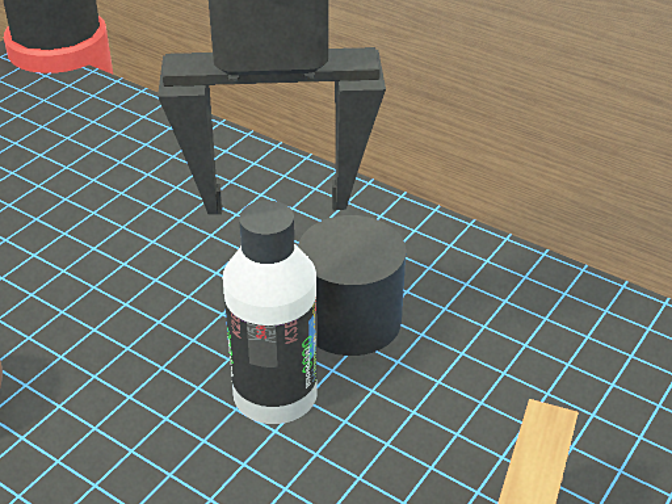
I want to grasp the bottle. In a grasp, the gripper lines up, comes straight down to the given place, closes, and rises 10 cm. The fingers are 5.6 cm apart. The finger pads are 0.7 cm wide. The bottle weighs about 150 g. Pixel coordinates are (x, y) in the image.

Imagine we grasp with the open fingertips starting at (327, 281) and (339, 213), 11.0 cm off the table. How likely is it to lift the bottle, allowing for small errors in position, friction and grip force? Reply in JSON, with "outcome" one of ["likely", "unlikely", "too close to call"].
{"outcome": "unlikely"}
